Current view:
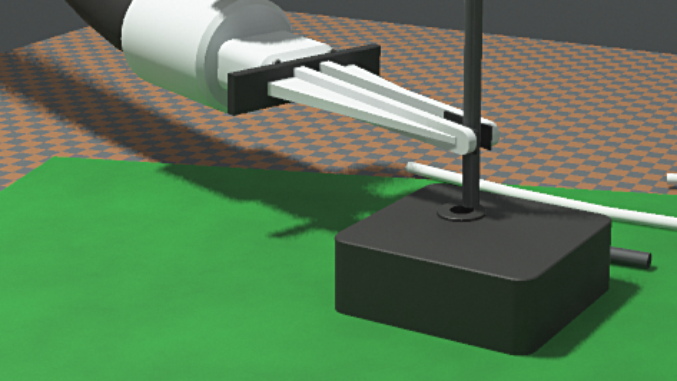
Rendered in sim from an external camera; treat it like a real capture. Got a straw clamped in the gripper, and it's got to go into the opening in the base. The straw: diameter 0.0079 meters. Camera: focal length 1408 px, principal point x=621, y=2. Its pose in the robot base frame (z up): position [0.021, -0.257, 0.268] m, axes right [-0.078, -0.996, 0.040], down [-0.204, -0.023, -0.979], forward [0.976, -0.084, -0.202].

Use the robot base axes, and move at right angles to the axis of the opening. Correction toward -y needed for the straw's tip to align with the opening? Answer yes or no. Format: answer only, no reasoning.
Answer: No
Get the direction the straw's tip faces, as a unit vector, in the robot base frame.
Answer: [0.05, 0.00, -1.00]
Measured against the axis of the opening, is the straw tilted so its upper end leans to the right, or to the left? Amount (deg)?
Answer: 0 deg
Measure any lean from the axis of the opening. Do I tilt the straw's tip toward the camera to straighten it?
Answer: Yes.
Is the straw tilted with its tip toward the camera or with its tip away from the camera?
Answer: It's tilted 3° with its tip away from the camera.
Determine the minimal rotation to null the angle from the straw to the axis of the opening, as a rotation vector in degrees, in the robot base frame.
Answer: [0, 3, 0]
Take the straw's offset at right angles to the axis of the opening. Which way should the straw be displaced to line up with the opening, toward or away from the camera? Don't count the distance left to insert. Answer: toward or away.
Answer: toward
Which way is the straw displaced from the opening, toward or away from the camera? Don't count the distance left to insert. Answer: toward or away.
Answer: away
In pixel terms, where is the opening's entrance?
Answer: x=461, y=209
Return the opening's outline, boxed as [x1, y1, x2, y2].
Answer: [449, 205, 474, 214]
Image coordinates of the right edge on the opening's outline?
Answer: x=474, y=209
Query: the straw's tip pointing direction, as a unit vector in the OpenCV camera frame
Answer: [-0.04, 0.97, 0.25]
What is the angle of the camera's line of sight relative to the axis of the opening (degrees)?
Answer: 70 deg
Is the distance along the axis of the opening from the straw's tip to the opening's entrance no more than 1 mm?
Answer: Yes
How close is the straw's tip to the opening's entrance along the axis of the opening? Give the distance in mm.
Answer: 0.3 mm
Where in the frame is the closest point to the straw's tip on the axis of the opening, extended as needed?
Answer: x=461, y=209
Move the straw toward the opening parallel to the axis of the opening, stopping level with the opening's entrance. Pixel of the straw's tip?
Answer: x=470, y=205
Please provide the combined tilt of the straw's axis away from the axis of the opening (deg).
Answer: 3 deg
